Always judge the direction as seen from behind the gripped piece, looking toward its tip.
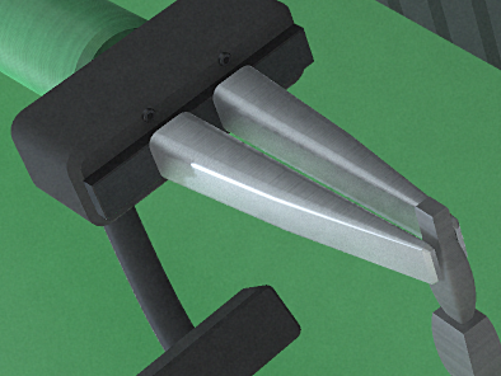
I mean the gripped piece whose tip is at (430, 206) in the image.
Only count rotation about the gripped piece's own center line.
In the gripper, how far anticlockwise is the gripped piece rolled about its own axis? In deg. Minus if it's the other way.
+4

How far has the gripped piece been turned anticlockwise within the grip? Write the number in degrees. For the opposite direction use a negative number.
+4
